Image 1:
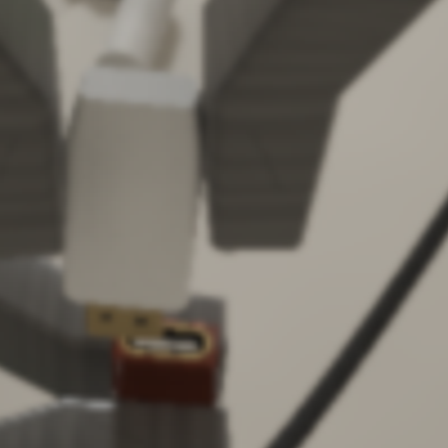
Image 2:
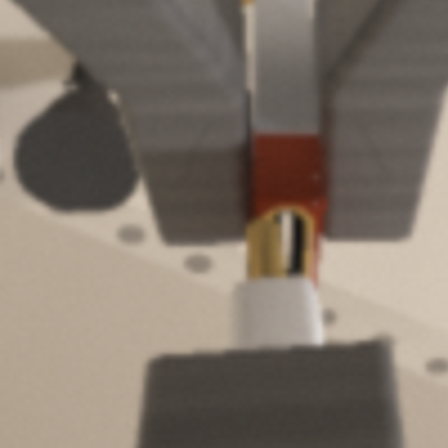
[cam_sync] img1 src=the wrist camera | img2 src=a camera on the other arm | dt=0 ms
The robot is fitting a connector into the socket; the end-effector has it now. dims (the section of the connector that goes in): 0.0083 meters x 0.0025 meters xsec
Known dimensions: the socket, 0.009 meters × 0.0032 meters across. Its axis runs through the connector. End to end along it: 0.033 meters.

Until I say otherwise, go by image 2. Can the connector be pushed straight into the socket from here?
Not yet. Tilt the connector's tail end 5° left and 4° closer to the camera, pivoting on its tip. Move the connector 0.002 m right and 0.004 m farther from the camera. Then guide it straight in.
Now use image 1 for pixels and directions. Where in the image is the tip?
x=123, y=330
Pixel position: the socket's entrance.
x=165, y=340
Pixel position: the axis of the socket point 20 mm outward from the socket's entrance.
x=163, y=219
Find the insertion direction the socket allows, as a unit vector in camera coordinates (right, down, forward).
[0.06, 0.76, 0.64]
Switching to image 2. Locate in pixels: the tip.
x=262, y=250
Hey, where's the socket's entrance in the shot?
x=286, y=248
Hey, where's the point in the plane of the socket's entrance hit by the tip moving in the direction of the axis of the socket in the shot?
x=262, y=212
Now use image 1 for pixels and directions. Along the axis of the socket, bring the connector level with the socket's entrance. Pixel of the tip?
x=125, y=353
